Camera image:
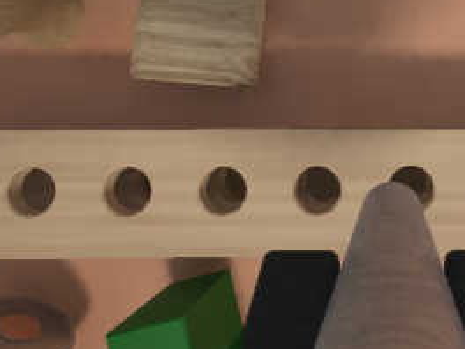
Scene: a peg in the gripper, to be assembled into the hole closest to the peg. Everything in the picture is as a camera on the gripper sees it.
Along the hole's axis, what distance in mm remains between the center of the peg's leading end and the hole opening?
Hard to tell when looking along the axis: roughly 24 to 38 mm. A look from the side would help.
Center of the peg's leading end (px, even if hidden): (391, 212)

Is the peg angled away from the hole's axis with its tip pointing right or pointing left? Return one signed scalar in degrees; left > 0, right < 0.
-1
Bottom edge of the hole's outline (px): (411, 213)
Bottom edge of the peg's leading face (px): (391, 239)
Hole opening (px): (410, 189)
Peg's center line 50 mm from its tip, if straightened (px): (405, 321)
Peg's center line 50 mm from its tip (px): (392, 322)
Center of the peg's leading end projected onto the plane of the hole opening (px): (388, 188)
